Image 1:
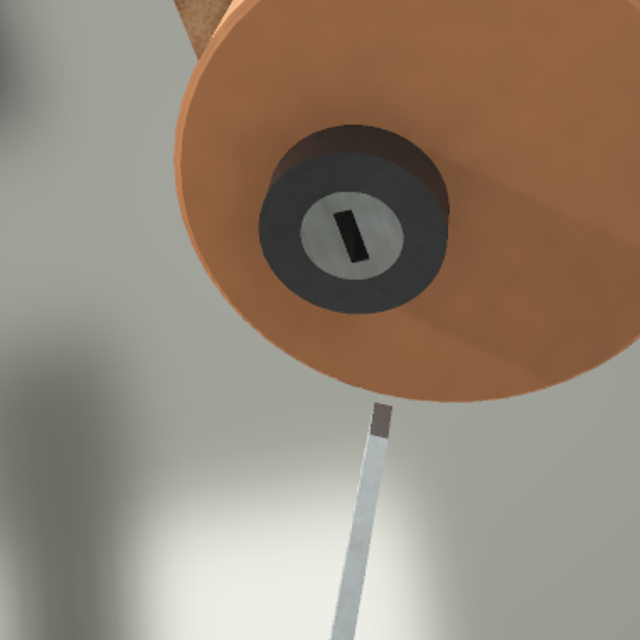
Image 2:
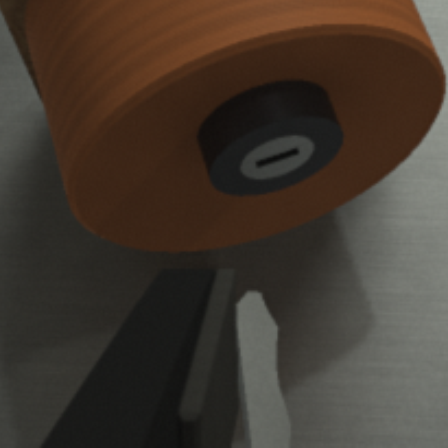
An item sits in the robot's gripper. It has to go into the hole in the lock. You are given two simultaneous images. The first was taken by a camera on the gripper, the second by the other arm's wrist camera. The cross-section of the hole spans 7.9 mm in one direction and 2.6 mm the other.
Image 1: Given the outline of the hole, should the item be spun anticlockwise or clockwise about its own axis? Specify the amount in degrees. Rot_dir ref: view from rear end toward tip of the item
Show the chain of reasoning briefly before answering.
Across its tip, its midline runs from (373, 408) to (391, 412)
Matched to the hole, that would run from (373, 410) to (390, 409)
So it's rolled about 27° clockwise
Answer: 27° anticlockwise

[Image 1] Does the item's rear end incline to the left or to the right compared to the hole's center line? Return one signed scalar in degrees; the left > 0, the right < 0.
2

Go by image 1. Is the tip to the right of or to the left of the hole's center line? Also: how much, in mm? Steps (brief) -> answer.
Tip at (382, 410), hole at (351, 236)
Gap along the axis ≈ 21.7 mm
Pushed straight in, it lands at (395, 303)
Its miss has a component of 53.9 px to the right
Scale that way ≈ 7.62 px/mm
Offset = 53.9 / 7.62 = 7.1 mm
Answer: 7.1 mm right

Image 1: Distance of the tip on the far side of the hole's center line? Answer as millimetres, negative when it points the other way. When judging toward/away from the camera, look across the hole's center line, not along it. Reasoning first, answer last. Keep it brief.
Image 1: tip at (382, 410), hole at (351, 236)
Image 2: tip at (251, 295), hole at (277, 157)
Let g be the gap along the axis, d the offset away from image 1's camera, and s the offset to the right in image 1
s ≈ 7.1 mm
In image 1 it looks 19.2 mm out along the axis: 0.53 g + 0.85 d - 0.04 s = 19.2
In image 2 it looks 20.0 mm out along the axis: 0.88 g - 0.23 d + 0.41 s = 20.0
Solving: g = 21.8 mm, d = 9.3 mm
Answer: 9.3

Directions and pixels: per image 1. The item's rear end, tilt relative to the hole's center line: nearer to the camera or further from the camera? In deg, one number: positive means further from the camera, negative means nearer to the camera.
11

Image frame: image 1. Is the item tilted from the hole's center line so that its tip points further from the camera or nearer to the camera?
Nearer
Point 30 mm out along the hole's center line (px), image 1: (322, 382)
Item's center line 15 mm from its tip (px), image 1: (362, 519)
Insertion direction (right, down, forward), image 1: [0.16, -0.48, 0.86]
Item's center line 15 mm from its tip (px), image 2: (262, 378)
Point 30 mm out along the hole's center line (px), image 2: (332, 311)
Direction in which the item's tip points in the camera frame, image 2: [-0.18, -0.71, 0.68]
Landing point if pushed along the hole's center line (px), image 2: (216, 185)

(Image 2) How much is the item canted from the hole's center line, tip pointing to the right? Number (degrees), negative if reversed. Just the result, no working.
9

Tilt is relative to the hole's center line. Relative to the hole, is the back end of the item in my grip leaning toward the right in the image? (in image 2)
No
